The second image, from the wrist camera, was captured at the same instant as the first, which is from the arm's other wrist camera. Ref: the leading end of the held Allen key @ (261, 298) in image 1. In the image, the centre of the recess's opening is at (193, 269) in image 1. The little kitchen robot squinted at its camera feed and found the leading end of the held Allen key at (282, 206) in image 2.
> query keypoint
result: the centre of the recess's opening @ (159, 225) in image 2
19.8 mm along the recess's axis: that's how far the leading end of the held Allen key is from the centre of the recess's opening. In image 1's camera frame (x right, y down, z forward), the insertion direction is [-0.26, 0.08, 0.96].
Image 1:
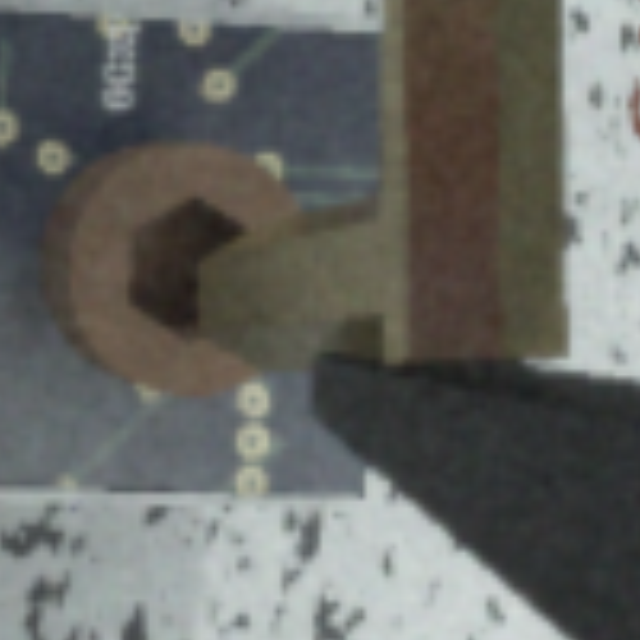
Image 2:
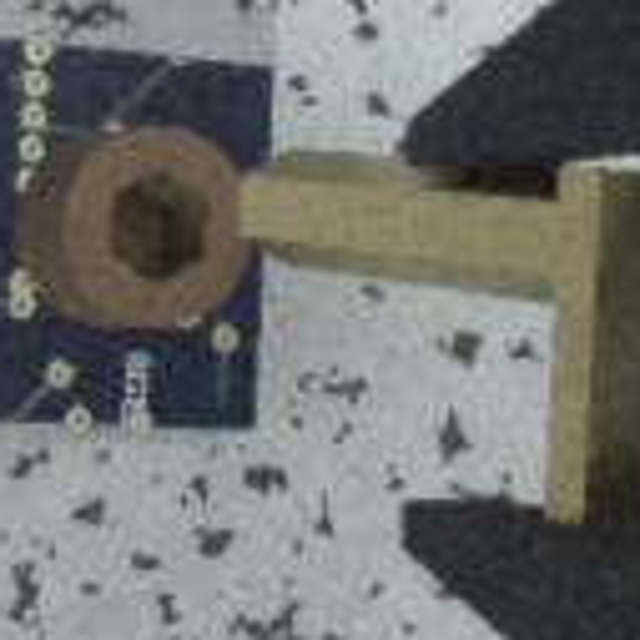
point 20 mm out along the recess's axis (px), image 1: (272, 283)
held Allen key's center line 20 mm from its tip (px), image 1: (350, 284)
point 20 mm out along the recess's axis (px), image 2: (276, 218)
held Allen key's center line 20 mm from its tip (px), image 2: (430, 221)
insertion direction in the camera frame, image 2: [-0.48, 0.06, 0.88]
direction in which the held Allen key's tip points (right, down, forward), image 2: [-0.49, -0.02, 0.87]
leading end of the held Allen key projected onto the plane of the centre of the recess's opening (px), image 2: (166, 214)
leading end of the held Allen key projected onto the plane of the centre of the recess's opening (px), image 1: (183, 283)
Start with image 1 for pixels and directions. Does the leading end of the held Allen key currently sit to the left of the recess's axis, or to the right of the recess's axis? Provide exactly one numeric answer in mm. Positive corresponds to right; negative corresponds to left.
-0.6
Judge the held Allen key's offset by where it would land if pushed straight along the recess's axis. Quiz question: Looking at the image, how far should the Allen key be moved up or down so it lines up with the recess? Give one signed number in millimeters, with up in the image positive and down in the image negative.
+0.8 mm
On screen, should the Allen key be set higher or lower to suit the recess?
higher
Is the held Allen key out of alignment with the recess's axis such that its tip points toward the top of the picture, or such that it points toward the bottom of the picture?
down
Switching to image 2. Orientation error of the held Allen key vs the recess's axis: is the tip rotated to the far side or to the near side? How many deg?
1° to the near side
